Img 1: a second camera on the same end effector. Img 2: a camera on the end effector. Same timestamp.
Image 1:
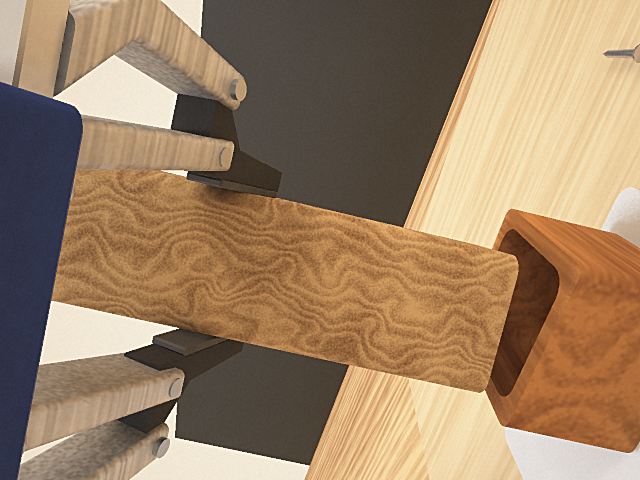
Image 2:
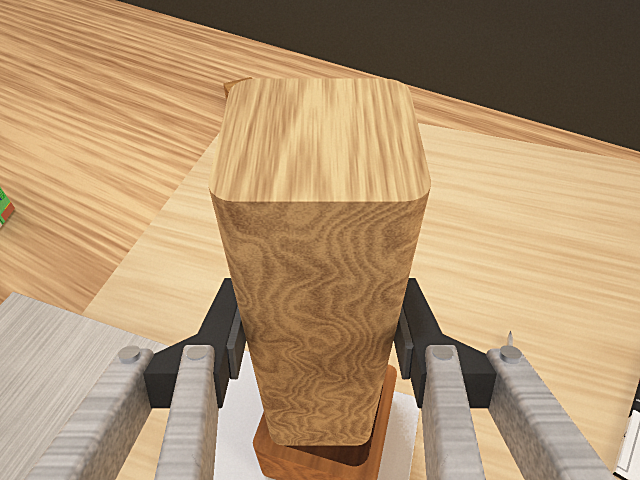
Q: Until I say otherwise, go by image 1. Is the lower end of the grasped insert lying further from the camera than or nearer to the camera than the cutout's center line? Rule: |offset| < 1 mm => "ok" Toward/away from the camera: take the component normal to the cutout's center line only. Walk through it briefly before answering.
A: Image 1: tip at [475, 311], cutout at [506, 307]
Image 2: tip at [320, 394], cutout at [328, 405]
Let g be the gap along the axis, d the offset away from image 1's camera, and s the offset downward in image 1
s ≈ 3.4 mm
In image 1 it looks 8.7 mm out along the axis: 0.9 g + 0.44 d - 0.01 s = 8.7
In image 2 it looks 4.0 mm out along the axis: 0.37 g + 0.91 d - 0.18 s = 4.0
Solving: g = 9.0 mm, d = 1.4 mm
Answer: further

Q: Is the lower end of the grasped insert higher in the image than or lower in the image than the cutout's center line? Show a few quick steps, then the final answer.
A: Tip at [475, 311], cutout at [506, 307]
Gap along the axis ≈ 8.9 mm
Pushed straight in, it lands at [502, 317]
Its miss has a component of 10.9 px toward the bottom of the picture
Scale that way ≈ 3.2 px/mm
Offset = 10.9 / 3.2 = 3.4 mm
Answer: lower

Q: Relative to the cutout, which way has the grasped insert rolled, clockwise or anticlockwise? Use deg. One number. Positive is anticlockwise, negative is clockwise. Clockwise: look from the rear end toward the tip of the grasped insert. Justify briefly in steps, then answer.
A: Across its tip, its midline runs from [459, 372] to [492, 249]
Matched to the cutout, that would run from [454, 363] to [498, 253]
So it's rolled about 16° anticlockwise
Answer: 16

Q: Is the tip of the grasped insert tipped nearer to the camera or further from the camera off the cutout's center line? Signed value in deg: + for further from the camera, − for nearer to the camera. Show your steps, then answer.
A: If it were straight, the grasped insert would be seen about 67° from end-on
It's seen about 67° from end-on
Its rear end leans 67 - 67 = 0°
Answer: 0

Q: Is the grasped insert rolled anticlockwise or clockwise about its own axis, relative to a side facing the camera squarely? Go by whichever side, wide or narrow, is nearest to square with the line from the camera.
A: clockwise
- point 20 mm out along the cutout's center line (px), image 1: [445, 293]
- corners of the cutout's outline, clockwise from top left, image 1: [508, 223], [565, 277], [504, 406], [466, 327]
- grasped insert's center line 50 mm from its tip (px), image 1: [320, 276]
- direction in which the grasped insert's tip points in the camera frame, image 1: [0.97, 0.22, 0.06]
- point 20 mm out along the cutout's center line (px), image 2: [329, 386]
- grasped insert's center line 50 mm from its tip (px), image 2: [320, 335]
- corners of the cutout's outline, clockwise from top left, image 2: [297, 350], [385, 374], [365, 470], [265, 440]
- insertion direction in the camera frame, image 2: [0.00, 0.66, 0.75]
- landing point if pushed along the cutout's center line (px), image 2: [320, 403]
